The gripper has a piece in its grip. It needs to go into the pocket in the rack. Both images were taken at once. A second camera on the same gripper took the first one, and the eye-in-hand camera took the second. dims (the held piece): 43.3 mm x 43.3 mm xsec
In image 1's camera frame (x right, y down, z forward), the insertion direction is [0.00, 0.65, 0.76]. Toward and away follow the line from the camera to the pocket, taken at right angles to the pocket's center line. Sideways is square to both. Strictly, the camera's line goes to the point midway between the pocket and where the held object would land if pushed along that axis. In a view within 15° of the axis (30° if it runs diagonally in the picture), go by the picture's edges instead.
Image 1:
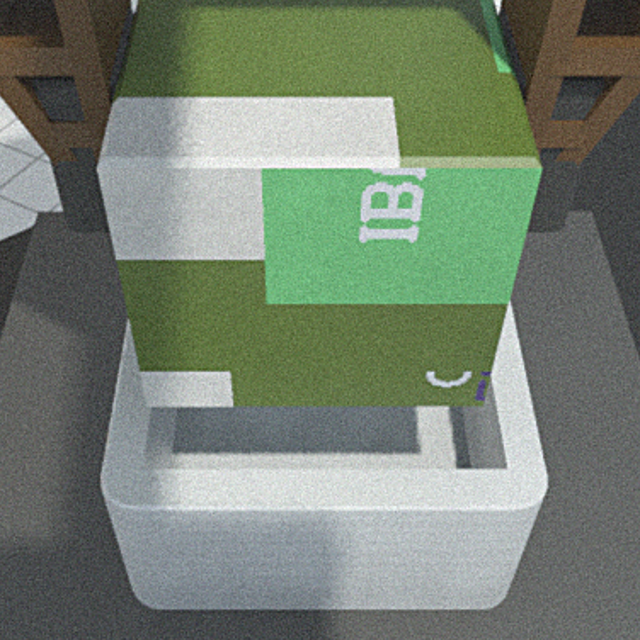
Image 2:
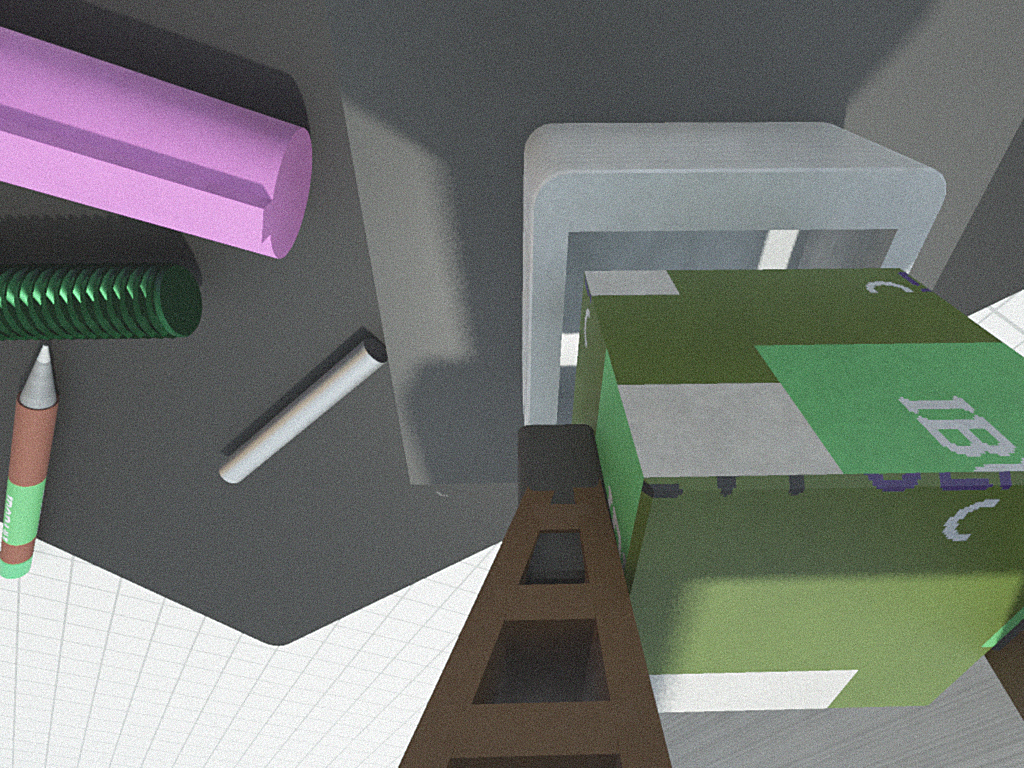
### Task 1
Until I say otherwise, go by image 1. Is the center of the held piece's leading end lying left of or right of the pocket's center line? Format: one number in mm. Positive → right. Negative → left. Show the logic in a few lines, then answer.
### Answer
Leading end at (313, 293), pocket at (322, 335)
Gap along the axis ≈ 8.2 mm
Pushed straight in, it lands at (312, 331)
Its miss has a component of 9.6 px left
Scale that way ≈ 6.59 px/mm
Offset = 9.6 / 6.59 = 1.5 mm
Final answer: -1.5

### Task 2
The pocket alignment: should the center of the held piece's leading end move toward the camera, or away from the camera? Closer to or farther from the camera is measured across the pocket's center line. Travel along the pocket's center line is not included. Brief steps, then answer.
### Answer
Image 1: leading end at (313, 293), pocket at (322, 335)
Image 2: leading end at (706, 391), pocket at (699, 365)
Let g be the gap along the axis, d the offset away from image 1's camera, and s the offset to the right in image 1
s ≈ -1.5 mm
In image 1 it looks 6.1 mm out along the axis: 0.68 g + 0.73 d + 0.01 s = 6.1
In image 2 it looks 4.2 mm out along the axis: 0.65 g - 0.63 d + 0.42 s = 4.2
Solving: g = 8.2 mm, d = 0.8 mm
Final answer: toward

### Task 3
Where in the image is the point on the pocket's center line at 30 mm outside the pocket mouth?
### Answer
(326, 174)

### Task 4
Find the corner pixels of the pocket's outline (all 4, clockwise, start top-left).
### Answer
(175, 229), (464, 229), (508, 469), (142, 469)

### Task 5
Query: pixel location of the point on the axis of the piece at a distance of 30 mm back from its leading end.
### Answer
(316, 114)

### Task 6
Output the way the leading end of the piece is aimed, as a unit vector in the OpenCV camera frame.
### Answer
[0.00, 0.65, 0.76]

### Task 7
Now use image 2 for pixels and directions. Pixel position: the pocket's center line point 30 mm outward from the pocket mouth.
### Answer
(768, 499)

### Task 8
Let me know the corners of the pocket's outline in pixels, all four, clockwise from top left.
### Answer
(568, 231), (898, 228), (793, 461), (553, 465)

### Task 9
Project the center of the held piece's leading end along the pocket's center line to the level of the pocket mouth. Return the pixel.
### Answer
(692, 362)

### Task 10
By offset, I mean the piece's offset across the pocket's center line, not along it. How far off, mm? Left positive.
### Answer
0.8 mm

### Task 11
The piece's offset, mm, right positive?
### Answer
-0.8 mm
